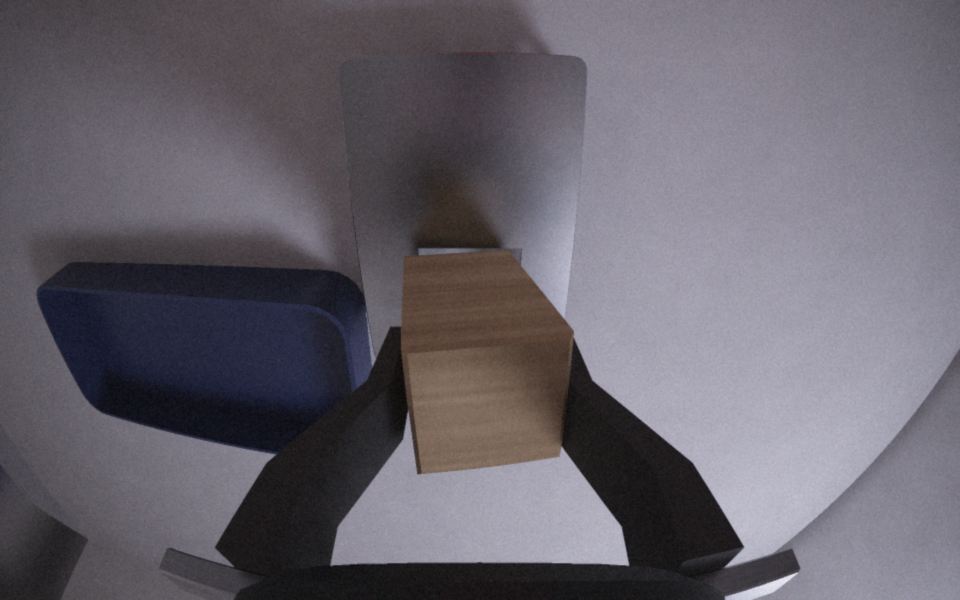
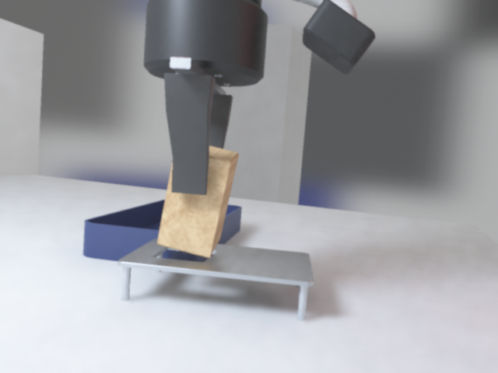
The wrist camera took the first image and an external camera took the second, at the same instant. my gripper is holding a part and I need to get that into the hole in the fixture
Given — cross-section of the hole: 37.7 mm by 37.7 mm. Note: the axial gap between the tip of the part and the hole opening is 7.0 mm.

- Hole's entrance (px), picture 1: [470, 293]
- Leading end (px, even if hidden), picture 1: [457, 300]
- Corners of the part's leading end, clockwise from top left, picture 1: [407, 258], [504, 252], [503, 338], [414, 345]
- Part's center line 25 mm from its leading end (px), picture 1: [466, 330]
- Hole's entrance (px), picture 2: [186, 253]
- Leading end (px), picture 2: [189, 242]
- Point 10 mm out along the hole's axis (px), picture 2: [187, 239]
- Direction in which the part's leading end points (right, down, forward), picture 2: [-0.22, 0.94, 0.24]
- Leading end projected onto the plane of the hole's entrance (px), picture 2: [189, 252]
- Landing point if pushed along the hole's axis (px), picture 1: [458, 290]
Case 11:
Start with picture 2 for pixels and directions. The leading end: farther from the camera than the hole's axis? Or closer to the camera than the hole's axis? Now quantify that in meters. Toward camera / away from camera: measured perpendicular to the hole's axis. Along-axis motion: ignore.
0.004 m farther
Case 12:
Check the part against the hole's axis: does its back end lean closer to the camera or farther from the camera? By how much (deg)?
11° closer
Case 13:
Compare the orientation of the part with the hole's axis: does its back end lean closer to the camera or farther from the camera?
Closer
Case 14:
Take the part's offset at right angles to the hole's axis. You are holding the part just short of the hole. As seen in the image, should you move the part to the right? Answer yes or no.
No
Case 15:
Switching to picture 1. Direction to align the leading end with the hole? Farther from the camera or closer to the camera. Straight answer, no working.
Farther
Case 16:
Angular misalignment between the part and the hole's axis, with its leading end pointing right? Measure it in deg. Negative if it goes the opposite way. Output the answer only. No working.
-8
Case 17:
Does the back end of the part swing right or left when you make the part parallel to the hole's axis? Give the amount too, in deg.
8° left
